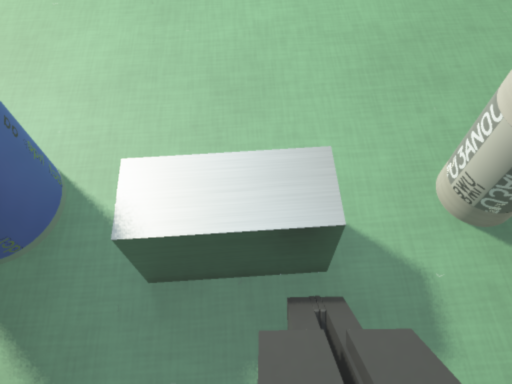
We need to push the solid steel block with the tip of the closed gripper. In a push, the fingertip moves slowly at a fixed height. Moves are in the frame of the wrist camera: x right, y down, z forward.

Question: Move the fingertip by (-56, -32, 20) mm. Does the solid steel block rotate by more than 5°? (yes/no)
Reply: yes
